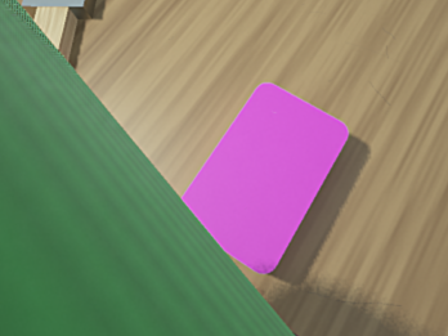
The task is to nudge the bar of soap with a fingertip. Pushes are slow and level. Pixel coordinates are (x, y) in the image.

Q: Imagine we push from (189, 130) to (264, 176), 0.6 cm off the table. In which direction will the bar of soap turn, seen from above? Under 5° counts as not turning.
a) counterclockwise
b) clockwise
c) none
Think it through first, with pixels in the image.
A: In the image, it goes mostly right.
The center of mass is at (265, 174).
The push's line passes through the center of mass.
Pushing right, through the center of mass, slides it with almost no turn.
Answer: c
